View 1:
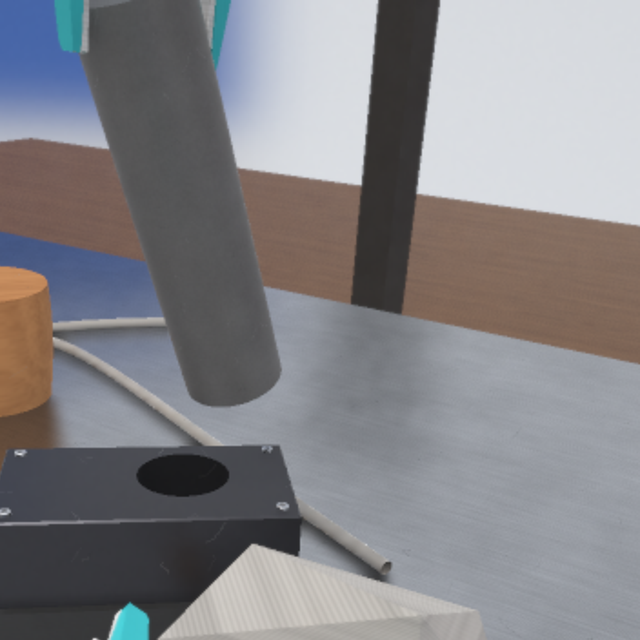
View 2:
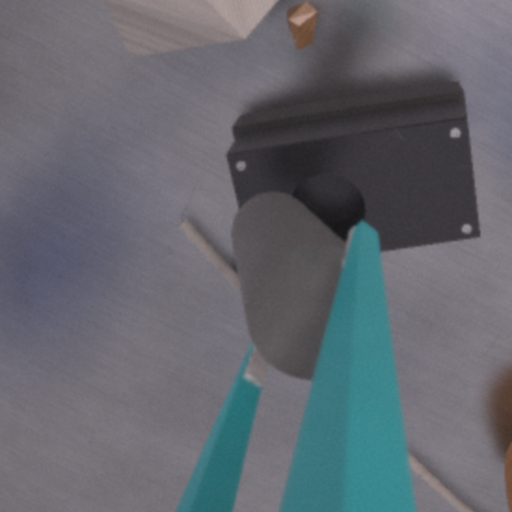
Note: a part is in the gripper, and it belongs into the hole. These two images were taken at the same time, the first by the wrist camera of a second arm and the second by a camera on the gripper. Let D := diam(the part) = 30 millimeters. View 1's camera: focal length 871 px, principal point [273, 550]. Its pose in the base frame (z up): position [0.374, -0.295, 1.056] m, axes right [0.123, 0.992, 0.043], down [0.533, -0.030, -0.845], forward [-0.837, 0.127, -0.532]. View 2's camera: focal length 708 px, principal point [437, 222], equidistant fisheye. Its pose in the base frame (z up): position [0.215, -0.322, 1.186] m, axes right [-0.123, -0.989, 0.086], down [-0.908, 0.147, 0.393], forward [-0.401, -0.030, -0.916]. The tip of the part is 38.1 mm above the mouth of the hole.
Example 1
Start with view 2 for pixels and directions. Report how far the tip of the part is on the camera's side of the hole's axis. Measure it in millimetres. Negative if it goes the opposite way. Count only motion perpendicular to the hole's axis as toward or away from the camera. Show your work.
View 2: tip at [273, 233], hole at [327, 210]
View 1: tip at [233, 376], hole at [183, 474]
Let g be the gap along the axis, d the offset away from view 2's camera, and s the offset to the right in view 2
s ≈ -18.0 mm
In view 2 it looks 11.3 mm out along the axis: 0.38 g + 0.92 d + 0.08 s = 11.3
In view 1 it looks 29.9 mm out along the axis: 0.89 g + 0.43 d + 0.17 s = 29.9
Solving: g = 37.9 mm, d = -1.8 mm
Final answer: +1.8
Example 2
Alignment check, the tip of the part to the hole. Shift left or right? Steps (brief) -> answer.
Tip at [273, 233], hole at [327, 210]
Gap along the axis ≈ 38.1 mm
Pushed straight in, it lands at [285, 195]
Its miss has a component of 44.3 px left
Scale that way ≈ 2.46 px/mm
Offset = 44.3 / 2.46 = 18.0 mm
Final answer: Right
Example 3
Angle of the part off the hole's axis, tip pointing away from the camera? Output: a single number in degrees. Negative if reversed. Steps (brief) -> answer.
Tip at [273, 233]
50 mm back along its center line: [288, 261]
If it were straight, that would be at [252, 303]
The difference has a component of 44.4 px toward the camera
At about 3.02 px/mm, that's 44.4 / 3.02 = 14.7 mm
Its back end leans asin(14.7 / 50) = 17° that way, so its tip points away from the camera
Final answer: +17
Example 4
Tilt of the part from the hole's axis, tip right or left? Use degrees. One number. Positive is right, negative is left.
-9
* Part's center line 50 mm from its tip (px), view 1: [192, 224]
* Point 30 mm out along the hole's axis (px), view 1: [181, 390]
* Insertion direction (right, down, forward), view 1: [-0.04, 0.85, 0.53]
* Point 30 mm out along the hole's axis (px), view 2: [322, 240]
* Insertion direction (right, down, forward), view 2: [-0.09, -0.39, 0.92]
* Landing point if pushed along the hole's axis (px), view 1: [231, 485]
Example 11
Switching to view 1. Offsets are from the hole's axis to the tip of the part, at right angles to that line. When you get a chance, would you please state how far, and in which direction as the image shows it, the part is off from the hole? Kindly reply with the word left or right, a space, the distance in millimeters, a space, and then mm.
right 16.2 mm
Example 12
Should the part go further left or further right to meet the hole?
left
